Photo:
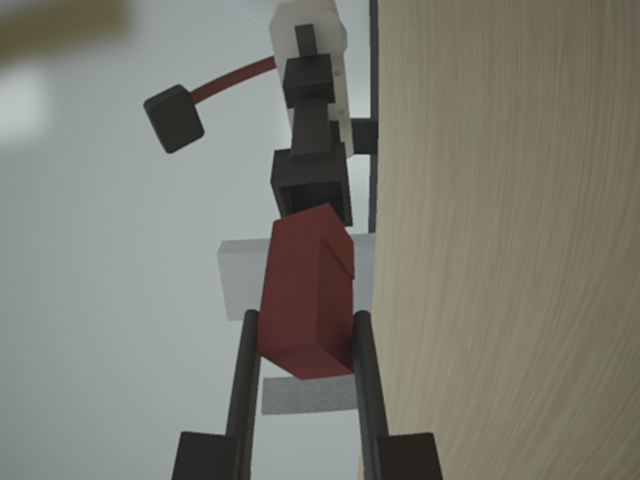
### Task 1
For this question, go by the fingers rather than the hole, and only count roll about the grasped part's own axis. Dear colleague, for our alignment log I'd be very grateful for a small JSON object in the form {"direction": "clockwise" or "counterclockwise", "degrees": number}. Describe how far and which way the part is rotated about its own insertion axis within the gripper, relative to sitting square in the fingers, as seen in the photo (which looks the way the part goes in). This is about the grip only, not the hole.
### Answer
{"direction": "counterclockwise", "degrees": 28}

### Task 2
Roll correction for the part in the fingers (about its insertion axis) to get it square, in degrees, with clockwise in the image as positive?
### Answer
28°

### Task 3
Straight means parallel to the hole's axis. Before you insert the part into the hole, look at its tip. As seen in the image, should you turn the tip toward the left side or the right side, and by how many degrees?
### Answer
The left side, 3 degrees

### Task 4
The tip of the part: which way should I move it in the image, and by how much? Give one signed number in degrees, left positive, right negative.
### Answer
3°

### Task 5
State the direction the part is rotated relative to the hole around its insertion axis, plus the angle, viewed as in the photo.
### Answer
counterclockwise, 19°
